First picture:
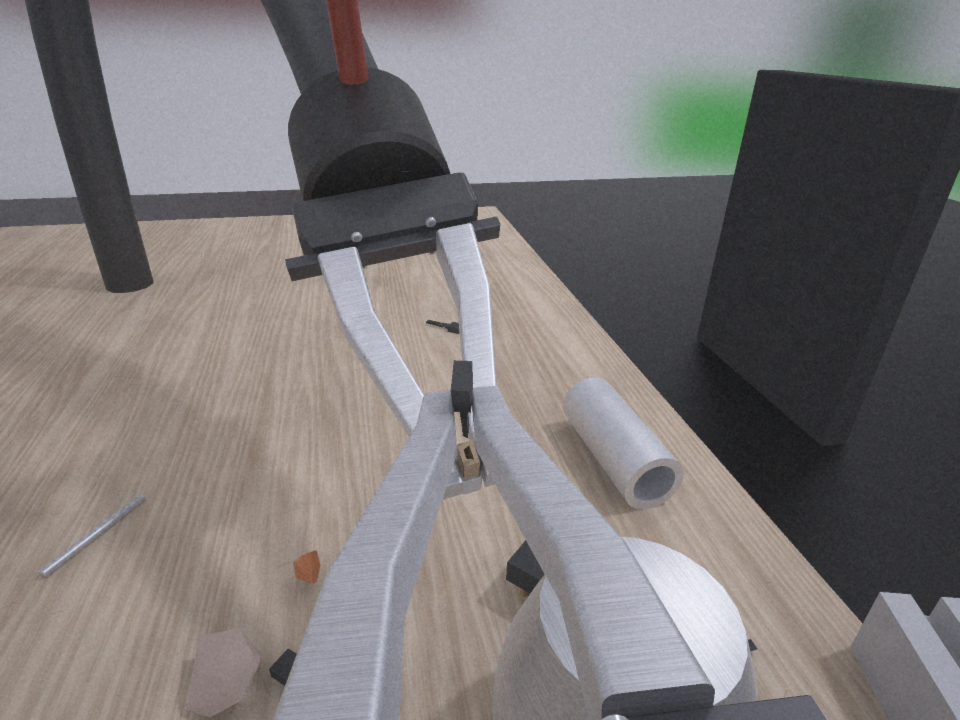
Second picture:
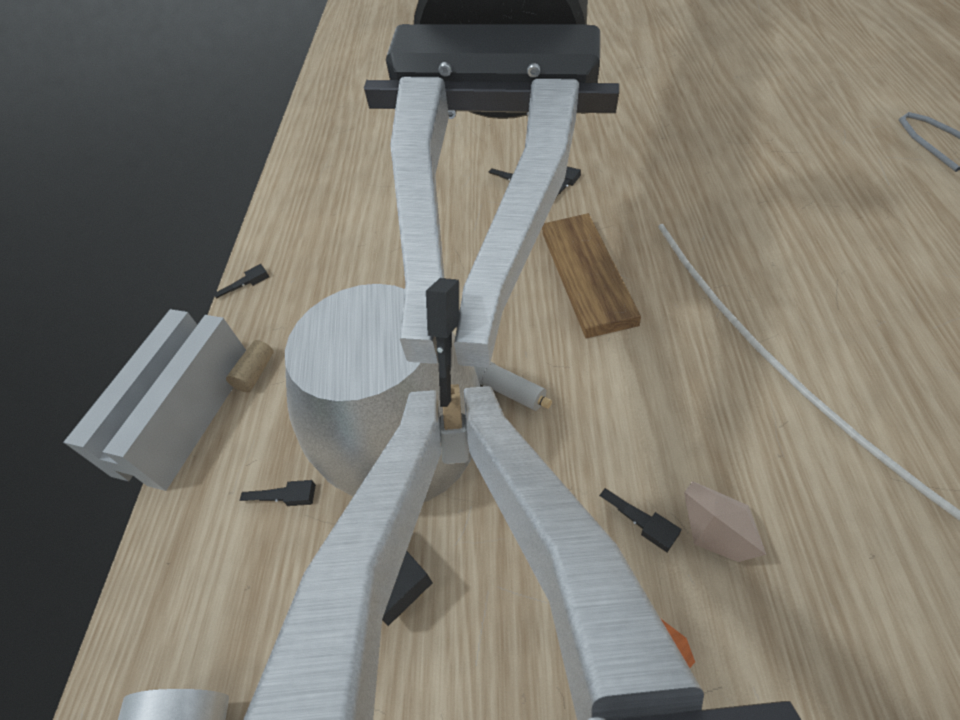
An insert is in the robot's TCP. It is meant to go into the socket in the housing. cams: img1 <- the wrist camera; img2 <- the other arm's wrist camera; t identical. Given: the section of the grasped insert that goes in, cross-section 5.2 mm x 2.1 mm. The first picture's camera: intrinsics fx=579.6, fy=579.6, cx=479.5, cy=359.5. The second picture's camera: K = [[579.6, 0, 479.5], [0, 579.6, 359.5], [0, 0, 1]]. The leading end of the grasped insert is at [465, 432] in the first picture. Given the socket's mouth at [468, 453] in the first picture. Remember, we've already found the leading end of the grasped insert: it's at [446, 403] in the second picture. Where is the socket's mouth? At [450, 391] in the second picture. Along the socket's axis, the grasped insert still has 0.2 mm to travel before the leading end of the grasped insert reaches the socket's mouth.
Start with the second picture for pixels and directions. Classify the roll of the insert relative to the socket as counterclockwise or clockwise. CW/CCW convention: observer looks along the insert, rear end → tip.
clockwise
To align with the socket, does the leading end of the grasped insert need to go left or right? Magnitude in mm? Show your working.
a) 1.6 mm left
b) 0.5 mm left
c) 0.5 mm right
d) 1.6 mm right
Tip at [446, 403], socket at [450, 391]
Gap along the axis ≈ 0.2 mm
Pushed straight in, it lands at [446, 404]
Its miss has a component of 5.2 px left
Scale that way ≈ 3.21 px/mm
Offset = 5.2 / 3.21 = 1.6 mm
=> d
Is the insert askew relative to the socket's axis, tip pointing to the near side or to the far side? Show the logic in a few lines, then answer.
If it were straight, the insert would be seen about 60° from end-on
It's seen about 59° from end-on
Its rear end leans 60 - 59 = 1° to the near side, so its tip points to the far side
=> far side
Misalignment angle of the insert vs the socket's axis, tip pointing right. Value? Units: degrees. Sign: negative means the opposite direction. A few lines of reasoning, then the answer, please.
Tip at [446, 403]
30 mm back along its center line: [443, 312]
If it were straight, that would be at [439, 311]
The difference has a component of 4.3 px right
At about 3.55 px/mm, that's 4.3 / 3.55 = 1.2 mm
Its rear end leans asin(1.2 / 30) = 2° that way, so its tip points left
=> -2
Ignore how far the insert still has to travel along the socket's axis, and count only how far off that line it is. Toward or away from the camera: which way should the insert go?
Away from the camera
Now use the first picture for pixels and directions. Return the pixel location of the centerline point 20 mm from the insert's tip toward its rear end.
[463, 404]
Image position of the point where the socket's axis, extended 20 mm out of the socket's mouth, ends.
[469, 427]
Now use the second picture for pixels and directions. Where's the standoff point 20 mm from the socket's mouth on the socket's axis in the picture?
[446, 333]
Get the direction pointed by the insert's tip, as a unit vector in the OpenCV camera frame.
[0.00, 0.89, 0.45]
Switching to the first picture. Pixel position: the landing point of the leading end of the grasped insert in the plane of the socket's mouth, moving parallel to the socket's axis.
[465, 432]
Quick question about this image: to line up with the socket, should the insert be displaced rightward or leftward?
It should be displaced rightward.
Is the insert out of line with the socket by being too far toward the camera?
No
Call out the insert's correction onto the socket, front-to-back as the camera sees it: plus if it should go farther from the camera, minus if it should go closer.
-8.1 mm
